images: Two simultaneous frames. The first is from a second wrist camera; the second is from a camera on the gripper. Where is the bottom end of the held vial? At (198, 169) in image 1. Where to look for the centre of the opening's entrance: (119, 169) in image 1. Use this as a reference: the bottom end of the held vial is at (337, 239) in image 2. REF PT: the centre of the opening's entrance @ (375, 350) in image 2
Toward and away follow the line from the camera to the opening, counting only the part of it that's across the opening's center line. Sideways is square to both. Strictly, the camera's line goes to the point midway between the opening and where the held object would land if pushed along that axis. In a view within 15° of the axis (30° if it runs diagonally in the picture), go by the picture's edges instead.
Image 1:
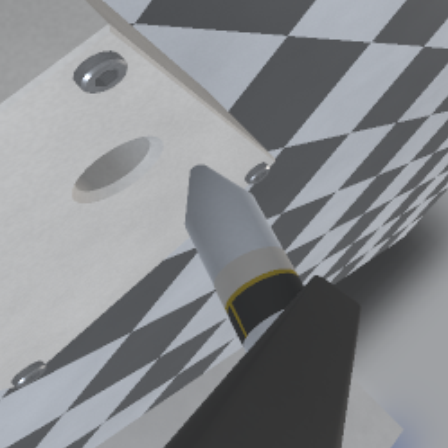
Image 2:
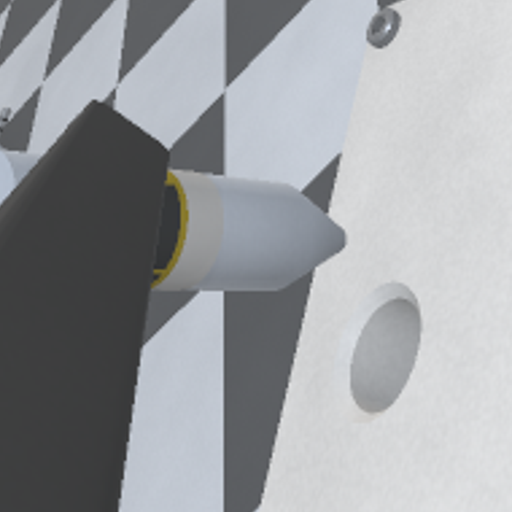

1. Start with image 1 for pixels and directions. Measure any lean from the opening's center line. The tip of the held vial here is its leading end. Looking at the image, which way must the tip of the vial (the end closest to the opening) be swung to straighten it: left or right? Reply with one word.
left
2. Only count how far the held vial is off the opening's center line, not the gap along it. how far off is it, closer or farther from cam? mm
farther, 12.2 mm
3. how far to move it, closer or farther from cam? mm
closer, 12.2 mm
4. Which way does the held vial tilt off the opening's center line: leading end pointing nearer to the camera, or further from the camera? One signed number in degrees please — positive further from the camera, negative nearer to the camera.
18
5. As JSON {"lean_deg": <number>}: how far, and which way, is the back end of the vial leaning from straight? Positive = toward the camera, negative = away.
{"lean_deg": 18}
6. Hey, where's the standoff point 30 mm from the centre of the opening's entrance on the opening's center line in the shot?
(238, 290)
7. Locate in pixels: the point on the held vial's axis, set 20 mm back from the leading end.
(238, 246)
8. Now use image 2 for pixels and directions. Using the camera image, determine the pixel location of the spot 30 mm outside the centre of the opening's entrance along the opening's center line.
(167, 263)
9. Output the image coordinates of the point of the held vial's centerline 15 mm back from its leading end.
(253, 234)
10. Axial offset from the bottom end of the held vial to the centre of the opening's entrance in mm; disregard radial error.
4.0 mm
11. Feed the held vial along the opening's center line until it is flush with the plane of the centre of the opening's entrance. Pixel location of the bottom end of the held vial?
(360, 250)
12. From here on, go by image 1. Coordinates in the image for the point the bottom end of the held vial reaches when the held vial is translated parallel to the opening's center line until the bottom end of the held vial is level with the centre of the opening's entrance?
(184, 155)
